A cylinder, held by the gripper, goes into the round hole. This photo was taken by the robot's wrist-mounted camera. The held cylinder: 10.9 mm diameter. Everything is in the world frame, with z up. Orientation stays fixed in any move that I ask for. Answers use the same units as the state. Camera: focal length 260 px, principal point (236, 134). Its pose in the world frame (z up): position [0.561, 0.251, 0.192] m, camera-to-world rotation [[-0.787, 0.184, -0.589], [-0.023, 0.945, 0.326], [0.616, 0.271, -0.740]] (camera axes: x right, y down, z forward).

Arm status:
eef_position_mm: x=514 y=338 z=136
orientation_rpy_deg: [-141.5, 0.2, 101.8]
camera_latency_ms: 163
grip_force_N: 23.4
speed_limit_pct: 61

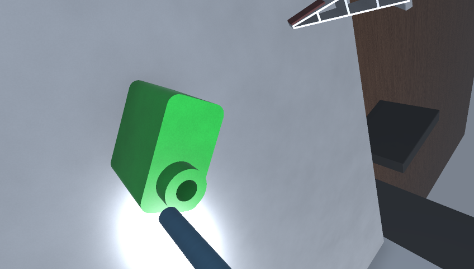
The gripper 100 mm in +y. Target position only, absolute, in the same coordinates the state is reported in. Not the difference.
x=514 y=438 z=136
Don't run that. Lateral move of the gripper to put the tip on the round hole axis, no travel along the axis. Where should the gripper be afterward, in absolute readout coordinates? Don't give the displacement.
x=502 y=328 z=136
